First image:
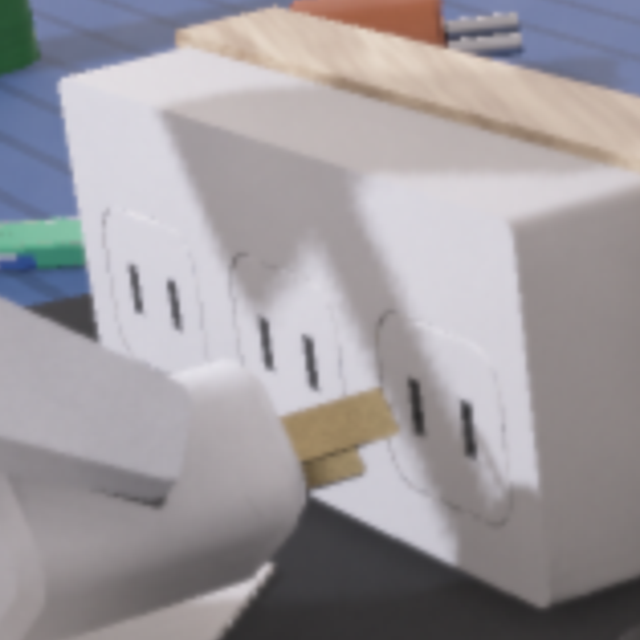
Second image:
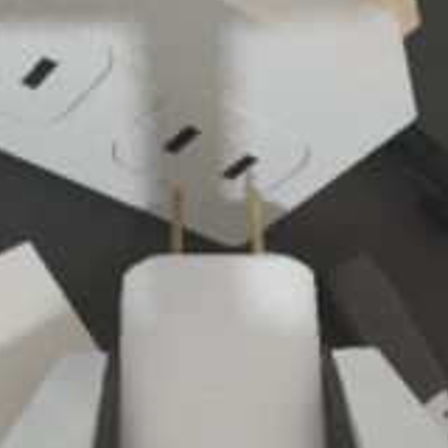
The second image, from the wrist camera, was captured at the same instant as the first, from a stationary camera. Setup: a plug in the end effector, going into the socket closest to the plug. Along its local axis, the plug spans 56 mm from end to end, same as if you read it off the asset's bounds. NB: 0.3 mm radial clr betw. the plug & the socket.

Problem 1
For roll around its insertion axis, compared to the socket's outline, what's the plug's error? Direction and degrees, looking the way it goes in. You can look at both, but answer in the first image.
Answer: Counterclockwise 37°

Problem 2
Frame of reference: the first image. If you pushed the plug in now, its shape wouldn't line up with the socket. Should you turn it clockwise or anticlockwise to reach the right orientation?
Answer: Turn it clockwise.

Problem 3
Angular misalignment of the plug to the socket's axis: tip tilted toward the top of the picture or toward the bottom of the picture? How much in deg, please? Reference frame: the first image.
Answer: 0°

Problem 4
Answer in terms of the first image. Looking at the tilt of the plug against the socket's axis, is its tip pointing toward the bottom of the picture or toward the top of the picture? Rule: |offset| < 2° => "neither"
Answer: neither

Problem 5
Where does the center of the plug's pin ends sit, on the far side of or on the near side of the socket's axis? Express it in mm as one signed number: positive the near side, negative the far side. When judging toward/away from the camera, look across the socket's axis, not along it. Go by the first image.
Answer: 0.4

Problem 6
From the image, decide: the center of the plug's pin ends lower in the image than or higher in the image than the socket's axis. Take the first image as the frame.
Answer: higher

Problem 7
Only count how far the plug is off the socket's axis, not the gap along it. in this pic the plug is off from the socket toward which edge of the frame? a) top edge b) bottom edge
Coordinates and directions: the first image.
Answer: a
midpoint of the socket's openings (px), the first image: (442, 418)
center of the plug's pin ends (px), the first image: (373, 431)
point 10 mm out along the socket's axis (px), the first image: (374, 439)
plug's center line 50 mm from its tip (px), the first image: (14, 541)
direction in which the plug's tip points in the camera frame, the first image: [0.86, -0.31, 0.40]
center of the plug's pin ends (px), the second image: (215, 197)
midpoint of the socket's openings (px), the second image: (210, 154)
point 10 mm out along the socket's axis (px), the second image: (211, 201)
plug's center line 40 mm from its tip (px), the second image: (220, 418)
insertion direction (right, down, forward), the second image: [-0.01, -0.77, 0.63]
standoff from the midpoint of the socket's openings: 10.1 mm
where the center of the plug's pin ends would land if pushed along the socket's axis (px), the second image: (214, 150)
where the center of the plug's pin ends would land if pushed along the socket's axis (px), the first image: (441, 410)
